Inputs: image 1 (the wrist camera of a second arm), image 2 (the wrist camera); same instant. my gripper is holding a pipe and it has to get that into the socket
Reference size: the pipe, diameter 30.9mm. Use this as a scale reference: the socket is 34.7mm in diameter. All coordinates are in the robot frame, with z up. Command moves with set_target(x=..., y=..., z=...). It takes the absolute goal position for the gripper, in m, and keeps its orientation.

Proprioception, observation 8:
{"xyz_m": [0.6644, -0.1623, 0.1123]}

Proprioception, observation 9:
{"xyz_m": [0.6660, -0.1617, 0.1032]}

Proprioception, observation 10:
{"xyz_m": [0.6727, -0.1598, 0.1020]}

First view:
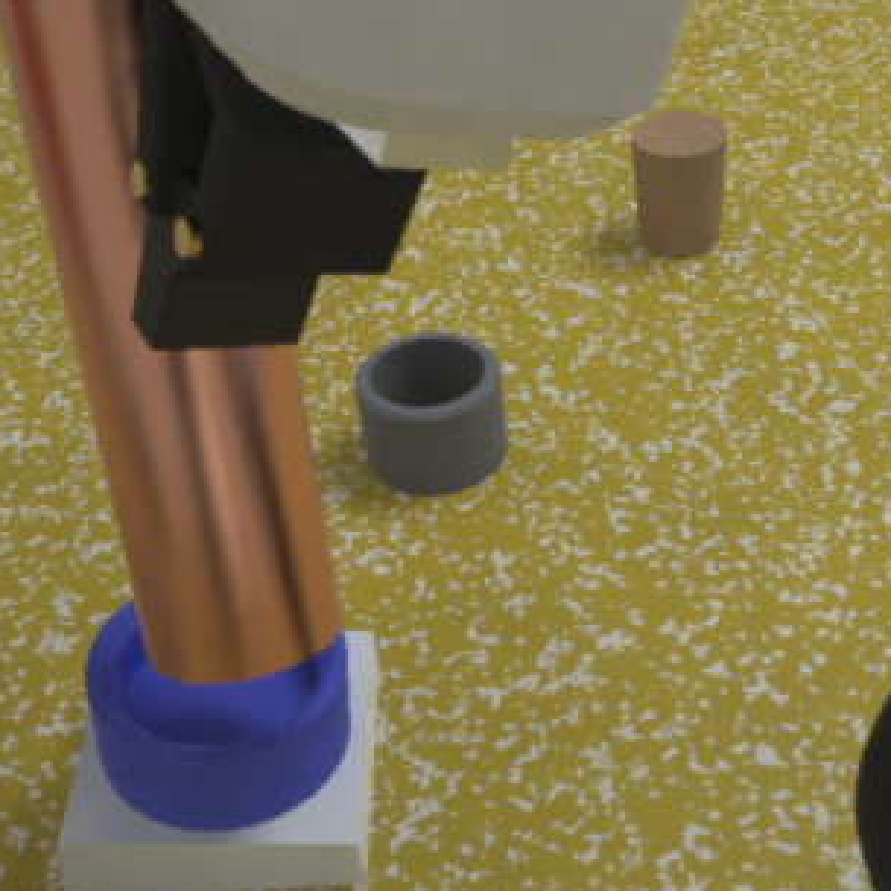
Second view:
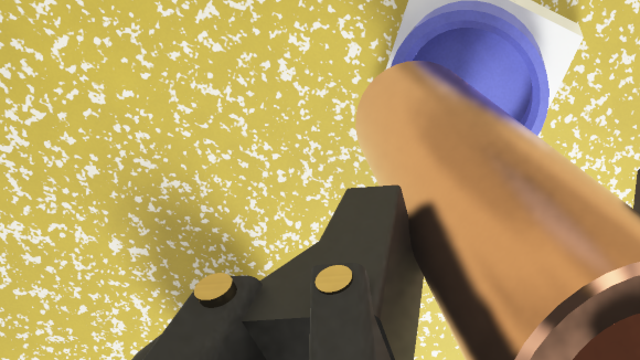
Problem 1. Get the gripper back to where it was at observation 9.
set_target(x=0.6660, y=-0.1617, z=0.1032)
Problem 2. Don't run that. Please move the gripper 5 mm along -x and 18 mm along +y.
set_target(x=0.6677, y=-0.1418, z=0.1020)
